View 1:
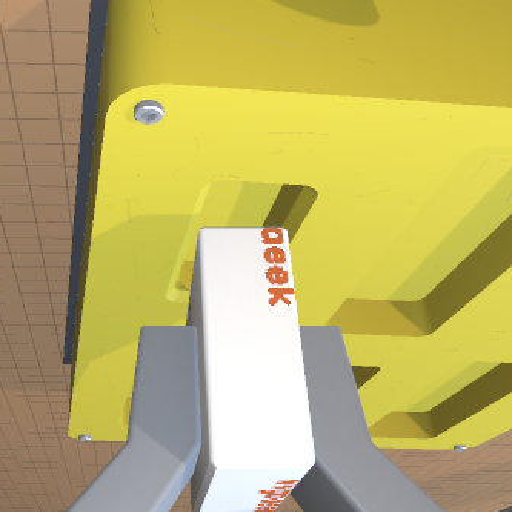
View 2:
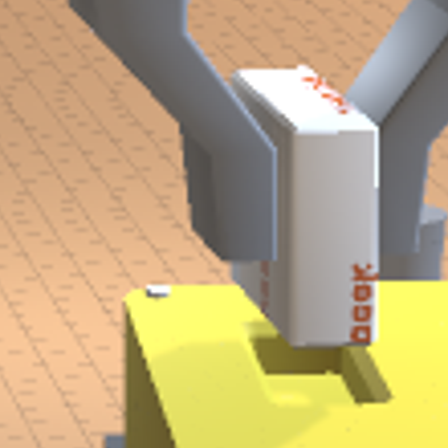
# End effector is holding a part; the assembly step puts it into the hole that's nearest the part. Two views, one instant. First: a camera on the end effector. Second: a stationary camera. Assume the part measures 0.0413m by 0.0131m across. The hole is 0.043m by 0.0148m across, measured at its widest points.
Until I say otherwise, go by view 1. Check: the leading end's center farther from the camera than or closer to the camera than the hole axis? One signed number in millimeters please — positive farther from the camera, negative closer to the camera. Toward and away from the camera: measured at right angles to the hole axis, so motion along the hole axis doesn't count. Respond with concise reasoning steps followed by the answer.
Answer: View 1: leading end at [229, 282], hole at [232, 251]
View 2: leading end at [300, 312], hole at [312, 360]
Let g be the gap along the axis, d the offset away from view 1's camera, and s the offset to the right in view 1
s ≈ -0.9 mm
In view 1 it looks 5.1 mm out along the axis: 0.9 g + 0.45 d = 5.1
In view 2 it looks 7.4 mm out along the axis: 0.96 g - 0.26 d + 0.1 s = 7.4
Solving: g = 7.1 mm, d = -2.8 mm
Answer: -2.8
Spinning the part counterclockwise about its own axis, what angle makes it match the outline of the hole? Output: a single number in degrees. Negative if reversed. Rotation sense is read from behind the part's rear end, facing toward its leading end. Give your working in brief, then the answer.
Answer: Across its leading end, its midline runs from [195, 282] to [263, 282]
Matched to the hole, that would run from [195, 281] to [262, 284]
So it's rolled about 6° counterclockwise
Answer: -6
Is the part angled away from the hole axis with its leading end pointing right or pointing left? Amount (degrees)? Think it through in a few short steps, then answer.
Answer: Leading end at [229, 282]
30 mm back along its center line: [242, 470]
If it were straight, that would be at [242, 470]
The difference has a component of 0.0 px right
At about 6.83 px/mm, that's 0.0 / 6.83 = 0.0 mm
Its rear end leans asin(0.0 / 30) = 0° that way
Answer: 0°
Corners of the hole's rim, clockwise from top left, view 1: [214, 186], [308, 191], [246, 301], [173, 298]
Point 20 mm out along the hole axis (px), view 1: [240, 362]
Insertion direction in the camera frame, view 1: [0.00, -0.83, 0.56]
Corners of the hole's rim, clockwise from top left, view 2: [246, 323], [340, 321], [381, 400], [282, 402]
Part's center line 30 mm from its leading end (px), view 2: [302, 120]
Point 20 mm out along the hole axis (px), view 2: [313, 233]
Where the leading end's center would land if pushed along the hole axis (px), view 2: [300, 356]
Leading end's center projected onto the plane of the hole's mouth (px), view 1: [226, 245]
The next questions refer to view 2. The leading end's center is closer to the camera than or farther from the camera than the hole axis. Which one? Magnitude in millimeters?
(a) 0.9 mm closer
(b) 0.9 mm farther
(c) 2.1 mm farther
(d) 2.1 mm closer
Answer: c
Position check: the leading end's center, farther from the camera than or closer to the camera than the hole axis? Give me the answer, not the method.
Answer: Farther
